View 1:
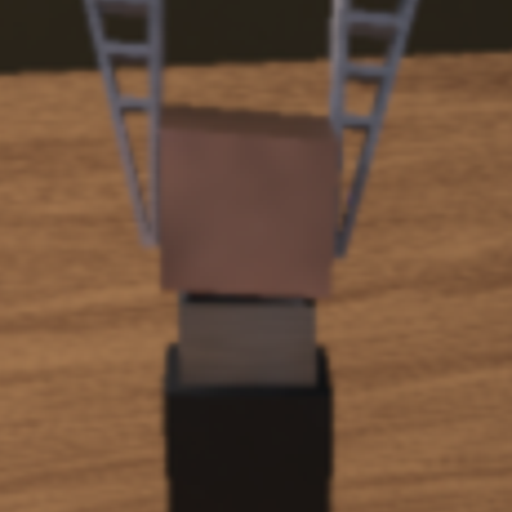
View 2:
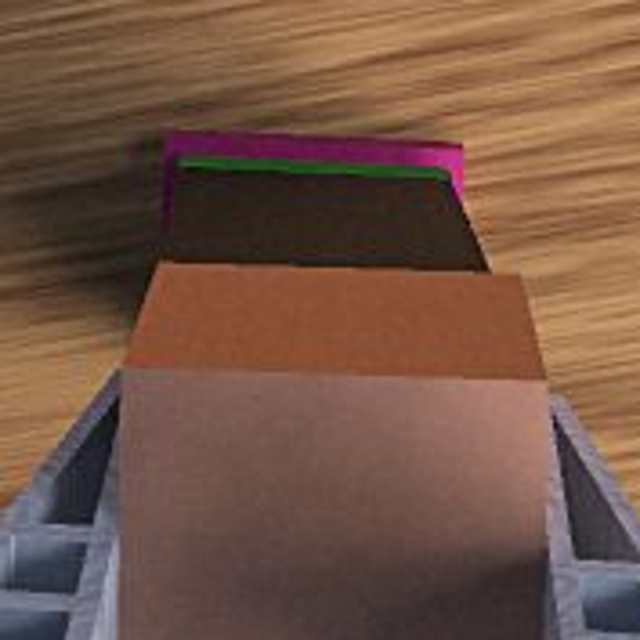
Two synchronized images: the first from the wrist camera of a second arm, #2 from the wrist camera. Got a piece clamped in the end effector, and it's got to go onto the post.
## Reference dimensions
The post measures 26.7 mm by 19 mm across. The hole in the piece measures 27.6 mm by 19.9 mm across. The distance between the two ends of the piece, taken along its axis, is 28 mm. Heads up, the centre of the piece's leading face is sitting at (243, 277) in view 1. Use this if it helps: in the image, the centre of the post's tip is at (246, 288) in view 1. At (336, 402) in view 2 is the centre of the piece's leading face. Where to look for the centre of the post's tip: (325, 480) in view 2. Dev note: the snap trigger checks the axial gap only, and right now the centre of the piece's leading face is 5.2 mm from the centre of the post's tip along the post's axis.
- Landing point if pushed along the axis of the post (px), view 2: (335, 384)
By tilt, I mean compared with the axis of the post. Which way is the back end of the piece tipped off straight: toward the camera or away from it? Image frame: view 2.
The back end is tipped away from the camera.
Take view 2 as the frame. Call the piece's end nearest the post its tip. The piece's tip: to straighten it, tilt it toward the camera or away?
Away, by 2°.
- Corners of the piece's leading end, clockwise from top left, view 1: (161, 255), (320, 264), (330, 300), (159, 291)
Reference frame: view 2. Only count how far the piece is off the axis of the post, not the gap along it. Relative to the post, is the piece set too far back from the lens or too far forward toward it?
Too far forward toward the lens, 8.4 mm.
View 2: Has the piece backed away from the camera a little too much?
No
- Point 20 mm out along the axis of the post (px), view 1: (244, 186)
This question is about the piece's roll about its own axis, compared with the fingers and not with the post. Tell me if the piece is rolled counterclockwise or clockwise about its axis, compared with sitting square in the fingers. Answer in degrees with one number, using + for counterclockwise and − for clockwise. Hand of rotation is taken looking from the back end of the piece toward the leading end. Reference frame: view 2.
2
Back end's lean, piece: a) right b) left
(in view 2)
b
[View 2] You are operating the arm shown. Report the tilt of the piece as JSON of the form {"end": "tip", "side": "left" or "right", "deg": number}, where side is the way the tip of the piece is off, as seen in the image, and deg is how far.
{"end": "tip", "side": "right", "deg": 3}
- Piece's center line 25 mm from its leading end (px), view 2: (331, 515)
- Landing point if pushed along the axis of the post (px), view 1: (244, 303)
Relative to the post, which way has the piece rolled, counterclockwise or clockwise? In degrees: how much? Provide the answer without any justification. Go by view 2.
Counterclockwise, 2°
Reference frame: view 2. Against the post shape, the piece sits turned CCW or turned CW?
CCW
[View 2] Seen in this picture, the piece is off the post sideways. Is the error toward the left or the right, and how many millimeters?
Toward the right, 1.6 mm
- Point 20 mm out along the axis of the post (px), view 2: (331, 564)
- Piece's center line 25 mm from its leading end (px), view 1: (247, 141)
